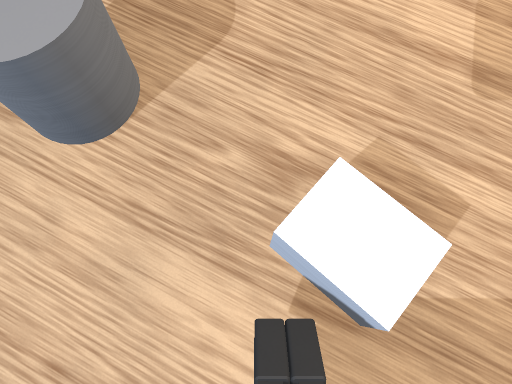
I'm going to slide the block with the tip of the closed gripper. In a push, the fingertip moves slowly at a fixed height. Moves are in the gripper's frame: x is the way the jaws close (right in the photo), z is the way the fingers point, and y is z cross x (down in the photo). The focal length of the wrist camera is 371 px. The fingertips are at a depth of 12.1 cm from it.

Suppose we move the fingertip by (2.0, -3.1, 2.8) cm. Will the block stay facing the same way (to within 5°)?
No

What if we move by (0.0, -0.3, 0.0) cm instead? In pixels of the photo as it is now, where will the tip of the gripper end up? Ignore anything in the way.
(284, 325)

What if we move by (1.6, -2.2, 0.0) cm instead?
(338, 278)
